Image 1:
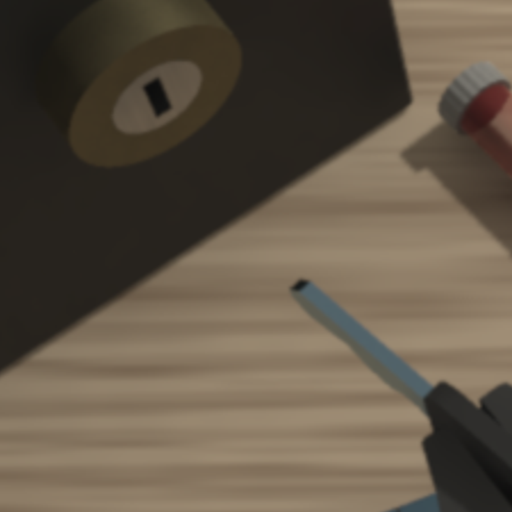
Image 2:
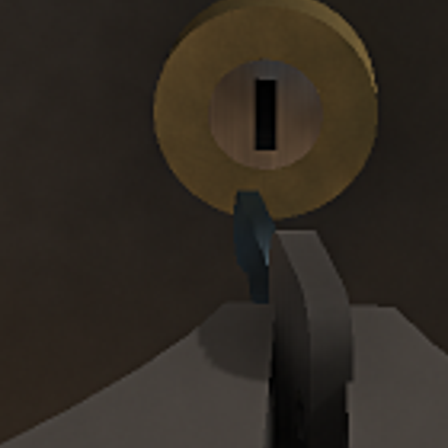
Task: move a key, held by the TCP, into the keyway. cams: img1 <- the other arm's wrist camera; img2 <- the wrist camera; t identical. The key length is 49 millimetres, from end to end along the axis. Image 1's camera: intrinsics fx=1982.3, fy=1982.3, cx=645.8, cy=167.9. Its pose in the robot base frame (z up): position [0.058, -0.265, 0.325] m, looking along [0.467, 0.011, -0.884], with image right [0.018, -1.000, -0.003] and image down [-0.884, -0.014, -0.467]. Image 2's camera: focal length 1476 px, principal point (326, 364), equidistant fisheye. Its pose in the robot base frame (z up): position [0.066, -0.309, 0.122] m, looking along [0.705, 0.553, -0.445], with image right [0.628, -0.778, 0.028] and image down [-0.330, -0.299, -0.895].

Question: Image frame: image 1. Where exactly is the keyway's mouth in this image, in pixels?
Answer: (157, 97)

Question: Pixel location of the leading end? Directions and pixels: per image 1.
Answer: (296, 287)

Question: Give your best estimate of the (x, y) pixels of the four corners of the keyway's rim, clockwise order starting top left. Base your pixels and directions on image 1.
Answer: (141, 86), (158, 75), (172, 108), (156, 118)

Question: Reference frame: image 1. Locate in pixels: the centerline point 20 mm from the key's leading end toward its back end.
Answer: (394, 372)

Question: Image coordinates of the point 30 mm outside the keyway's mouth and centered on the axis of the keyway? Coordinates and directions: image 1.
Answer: (265, 238)

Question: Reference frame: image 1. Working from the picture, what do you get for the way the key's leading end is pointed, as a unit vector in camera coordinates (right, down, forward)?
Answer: [-0.75, -0.57, 0.34]

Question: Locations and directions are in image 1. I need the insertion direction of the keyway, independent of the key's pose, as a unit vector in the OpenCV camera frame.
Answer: [-0.61, -0.70, 0.37]

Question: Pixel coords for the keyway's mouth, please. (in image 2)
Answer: (265, 115)

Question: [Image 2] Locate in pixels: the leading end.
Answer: (243, 221)

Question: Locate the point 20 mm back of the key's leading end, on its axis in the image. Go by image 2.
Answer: (272, 292)

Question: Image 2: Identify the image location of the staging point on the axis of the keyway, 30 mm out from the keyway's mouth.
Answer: (255, 192)

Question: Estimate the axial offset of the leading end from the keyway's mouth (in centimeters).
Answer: 3.93

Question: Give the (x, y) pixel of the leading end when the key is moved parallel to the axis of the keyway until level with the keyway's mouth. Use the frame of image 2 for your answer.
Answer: (259, 114)

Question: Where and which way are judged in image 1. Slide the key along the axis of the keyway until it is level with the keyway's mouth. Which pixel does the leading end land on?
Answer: (153, 99)

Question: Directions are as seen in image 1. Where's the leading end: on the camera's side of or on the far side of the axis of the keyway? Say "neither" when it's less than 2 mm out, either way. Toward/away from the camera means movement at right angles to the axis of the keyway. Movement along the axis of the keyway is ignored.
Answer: neither

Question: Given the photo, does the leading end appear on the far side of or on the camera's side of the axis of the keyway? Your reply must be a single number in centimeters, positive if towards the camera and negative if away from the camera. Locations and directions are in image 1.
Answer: 0.01
